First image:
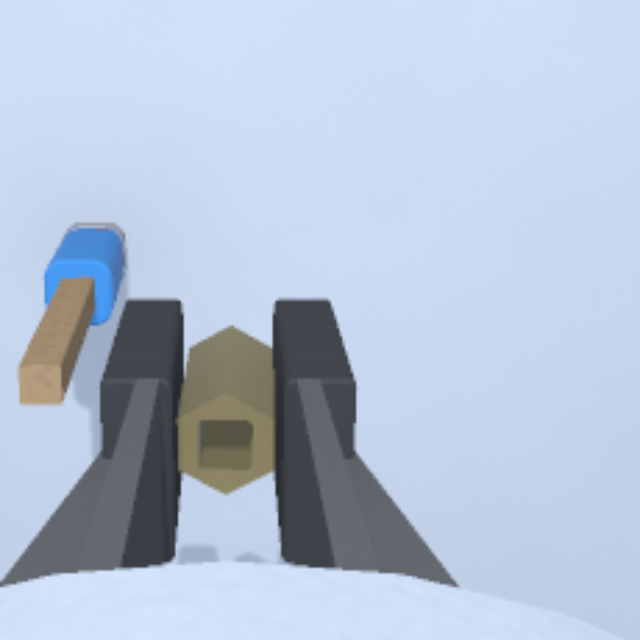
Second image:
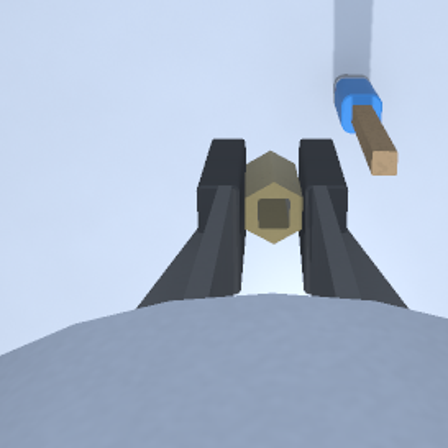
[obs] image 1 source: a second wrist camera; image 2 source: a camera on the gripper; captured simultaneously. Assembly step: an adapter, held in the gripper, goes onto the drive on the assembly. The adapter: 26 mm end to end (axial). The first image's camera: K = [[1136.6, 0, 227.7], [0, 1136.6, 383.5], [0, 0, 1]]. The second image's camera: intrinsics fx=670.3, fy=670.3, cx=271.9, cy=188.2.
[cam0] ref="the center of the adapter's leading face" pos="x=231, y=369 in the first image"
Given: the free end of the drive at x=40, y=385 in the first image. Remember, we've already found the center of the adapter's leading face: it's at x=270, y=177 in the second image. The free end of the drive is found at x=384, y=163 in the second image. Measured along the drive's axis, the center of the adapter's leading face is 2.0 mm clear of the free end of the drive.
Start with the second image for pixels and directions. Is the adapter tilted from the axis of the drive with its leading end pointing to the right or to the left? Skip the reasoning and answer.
left
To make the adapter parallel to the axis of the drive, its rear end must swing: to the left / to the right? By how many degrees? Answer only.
left, 3°
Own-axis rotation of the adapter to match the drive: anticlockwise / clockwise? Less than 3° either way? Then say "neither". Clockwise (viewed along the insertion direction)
neither
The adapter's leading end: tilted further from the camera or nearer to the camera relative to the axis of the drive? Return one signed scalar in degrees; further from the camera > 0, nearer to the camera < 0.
1
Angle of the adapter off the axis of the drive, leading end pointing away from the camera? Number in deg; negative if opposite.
1
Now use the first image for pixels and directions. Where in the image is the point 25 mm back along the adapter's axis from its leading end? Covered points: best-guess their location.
x=225, y=441
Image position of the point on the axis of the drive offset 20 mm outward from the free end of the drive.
x=18, y=437
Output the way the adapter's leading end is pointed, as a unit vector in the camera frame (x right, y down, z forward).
[0.03, -0.37, 0.93]
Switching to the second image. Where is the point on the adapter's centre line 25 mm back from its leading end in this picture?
x=273, y=211
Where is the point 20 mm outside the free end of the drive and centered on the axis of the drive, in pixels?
x=397, y=191
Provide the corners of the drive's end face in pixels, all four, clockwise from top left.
x=372, y=151, x=398, y=151, x=396, y=175, x=371, y=175
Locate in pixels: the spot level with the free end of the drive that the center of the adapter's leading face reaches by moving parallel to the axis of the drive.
x=270, y=174
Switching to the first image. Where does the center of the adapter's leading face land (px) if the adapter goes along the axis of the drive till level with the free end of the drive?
x=231, y=365
